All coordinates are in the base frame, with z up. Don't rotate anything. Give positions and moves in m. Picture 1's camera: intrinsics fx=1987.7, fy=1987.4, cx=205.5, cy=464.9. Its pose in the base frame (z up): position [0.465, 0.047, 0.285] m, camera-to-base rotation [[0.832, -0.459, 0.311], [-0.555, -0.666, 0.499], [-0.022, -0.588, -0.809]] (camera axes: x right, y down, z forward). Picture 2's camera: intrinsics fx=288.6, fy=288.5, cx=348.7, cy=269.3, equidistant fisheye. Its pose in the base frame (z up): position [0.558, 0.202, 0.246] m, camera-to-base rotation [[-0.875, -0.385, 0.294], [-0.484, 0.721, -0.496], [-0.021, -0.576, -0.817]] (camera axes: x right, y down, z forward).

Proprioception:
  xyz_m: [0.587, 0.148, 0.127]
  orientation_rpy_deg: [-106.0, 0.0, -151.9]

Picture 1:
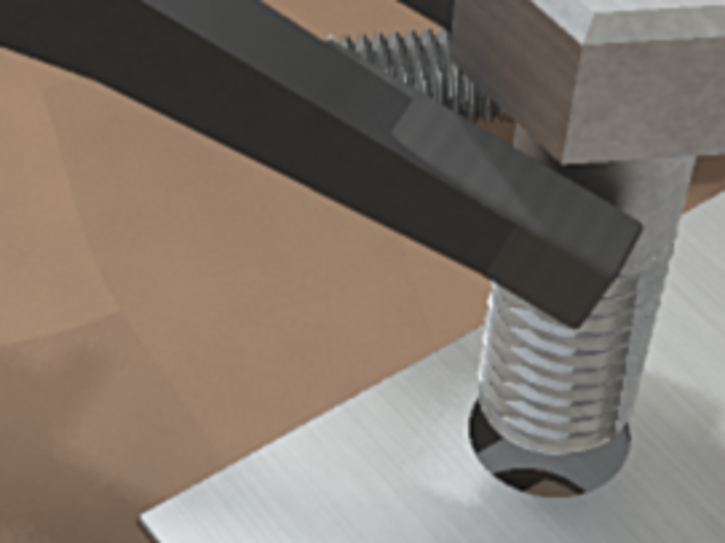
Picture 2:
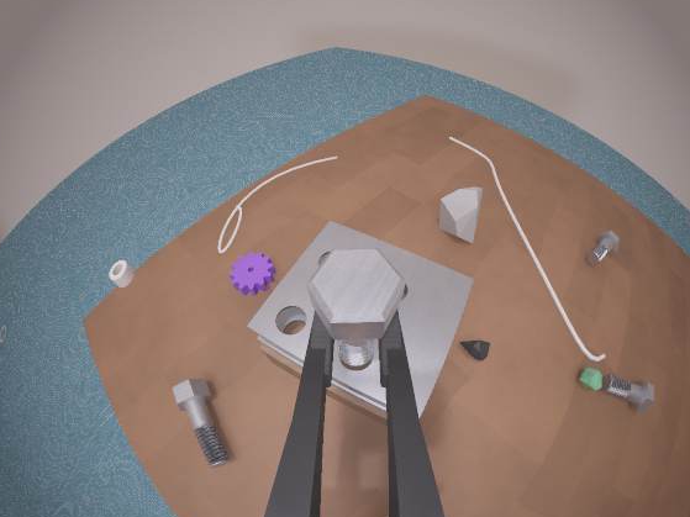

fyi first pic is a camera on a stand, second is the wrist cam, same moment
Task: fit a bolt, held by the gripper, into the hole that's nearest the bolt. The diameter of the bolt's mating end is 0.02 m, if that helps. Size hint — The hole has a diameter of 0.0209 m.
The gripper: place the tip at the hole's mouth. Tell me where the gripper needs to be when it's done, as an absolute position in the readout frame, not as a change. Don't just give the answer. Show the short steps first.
Now at [0.587, 0.148, 0.127]
Move by [0.000, 0.000, -0.007]
x: 0.587 + 0.000 = 0.587
y: 0.148 + 0.000 = 0.148
z: 0.127 - 0.007 = 0.120
Answer: [0.587, 0.148, 0.120]
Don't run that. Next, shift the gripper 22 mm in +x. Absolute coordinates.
[0.609, 0.148, 0.127]
